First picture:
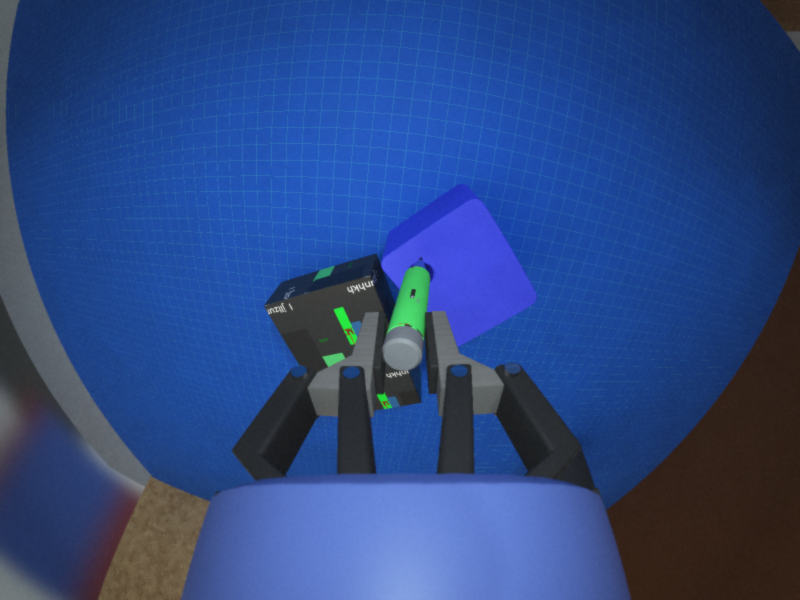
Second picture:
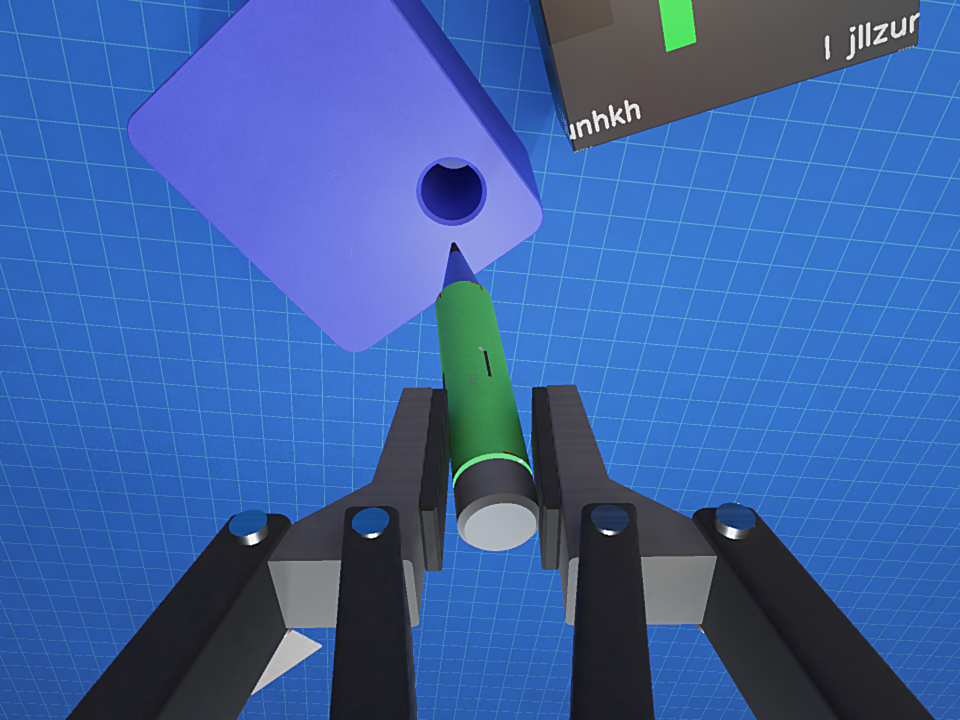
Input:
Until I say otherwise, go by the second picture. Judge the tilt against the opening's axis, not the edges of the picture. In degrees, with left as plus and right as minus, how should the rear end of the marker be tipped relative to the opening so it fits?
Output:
+5°
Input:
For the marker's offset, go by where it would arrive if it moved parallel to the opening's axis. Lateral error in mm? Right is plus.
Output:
1 mm
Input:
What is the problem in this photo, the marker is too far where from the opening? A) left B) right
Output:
B
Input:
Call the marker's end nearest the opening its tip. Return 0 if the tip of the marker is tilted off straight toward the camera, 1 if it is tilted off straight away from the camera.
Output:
0
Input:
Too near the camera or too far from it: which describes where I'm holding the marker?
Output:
Too far from it.
